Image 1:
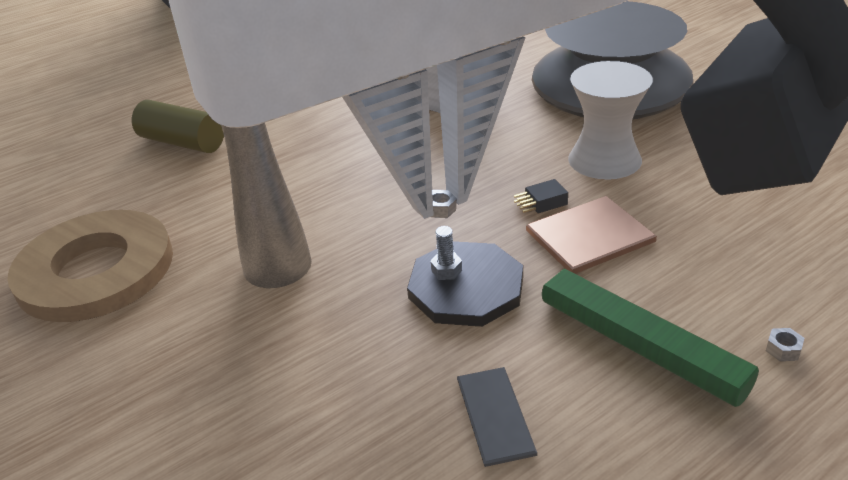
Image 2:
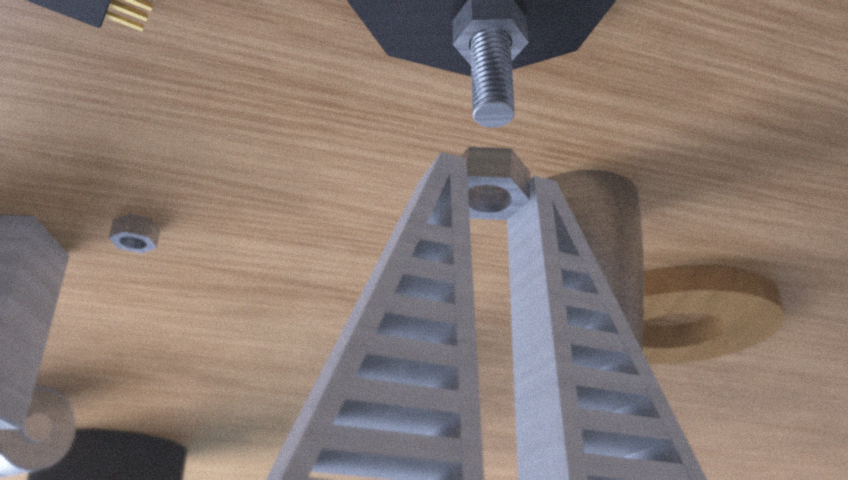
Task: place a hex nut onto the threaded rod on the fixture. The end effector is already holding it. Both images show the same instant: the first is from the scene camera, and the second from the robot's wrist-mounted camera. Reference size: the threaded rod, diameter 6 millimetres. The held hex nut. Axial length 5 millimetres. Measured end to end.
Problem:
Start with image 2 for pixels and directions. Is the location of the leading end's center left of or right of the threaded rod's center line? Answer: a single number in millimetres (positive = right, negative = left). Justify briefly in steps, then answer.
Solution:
Leading end at (489, 168), threaded rod at (493, 115)
Gap along the axis ≈ 7.6 mm
Pushed straight on, it lands at (487, 123)
Its miss has a component of 6.3 px left
Scale that way ≈ 7.19 px/mm
Offset = 6.3 / 7.19 = 0.9 mm
=> -0.9
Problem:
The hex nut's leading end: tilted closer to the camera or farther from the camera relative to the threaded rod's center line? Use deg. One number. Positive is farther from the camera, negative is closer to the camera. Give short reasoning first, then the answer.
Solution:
Leading end at (489, 168)
10 mm back along its center line: (486, 230)
If it were straight, that would be at (491, 233)
The difference has a component of 2.8 px closer to the camera
At about 3.73 px/mm, that's 2.8 / 3.73 = 0.8 mm
Its rear end leans asin(0.8 / 10) = 5° that way, so its leading end points farther from the camera
=> 5
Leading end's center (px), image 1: (439, 210)
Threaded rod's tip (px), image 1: (443, 230)
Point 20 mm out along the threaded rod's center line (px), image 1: (440, 182)
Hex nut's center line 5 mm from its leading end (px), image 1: (440, 198)
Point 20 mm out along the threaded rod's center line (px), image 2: (499, 243)
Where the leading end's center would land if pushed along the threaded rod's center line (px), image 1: (441, 228)
